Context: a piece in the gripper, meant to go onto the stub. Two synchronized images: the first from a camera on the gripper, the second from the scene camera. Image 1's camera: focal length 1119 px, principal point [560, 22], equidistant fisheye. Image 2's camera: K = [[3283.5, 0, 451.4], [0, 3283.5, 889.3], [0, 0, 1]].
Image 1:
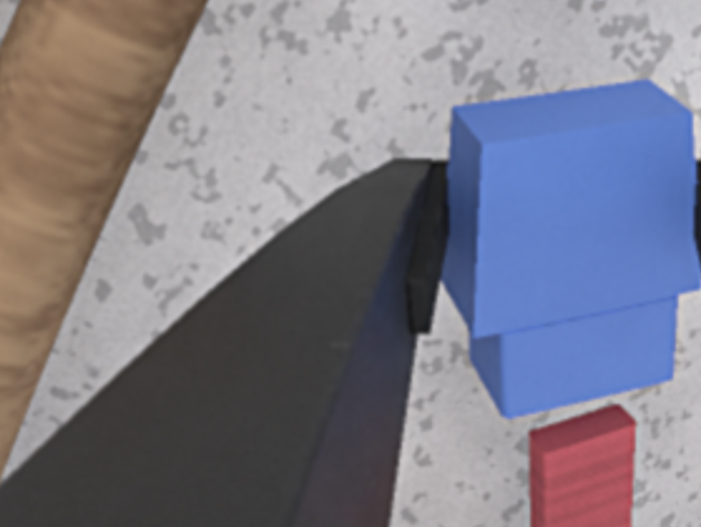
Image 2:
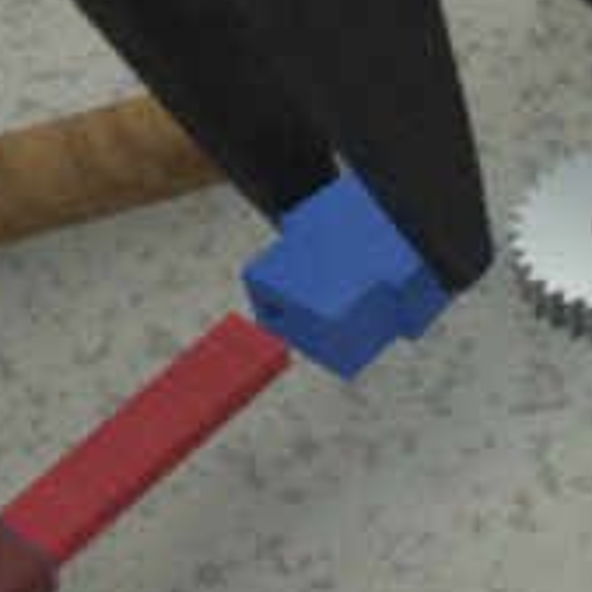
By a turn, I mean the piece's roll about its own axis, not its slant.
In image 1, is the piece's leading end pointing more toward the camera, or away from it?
away

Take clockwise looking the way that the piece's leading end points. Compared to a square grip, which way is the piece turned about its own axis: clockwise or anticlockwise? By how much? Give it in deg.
21 deg anticlockwise

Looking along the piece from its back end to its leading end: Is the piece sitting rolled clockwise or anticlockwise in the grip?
anticlockwise

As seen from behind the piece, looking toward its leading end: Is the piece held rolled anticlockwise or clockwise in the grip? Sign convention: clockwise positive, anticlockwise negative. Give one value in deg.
-21
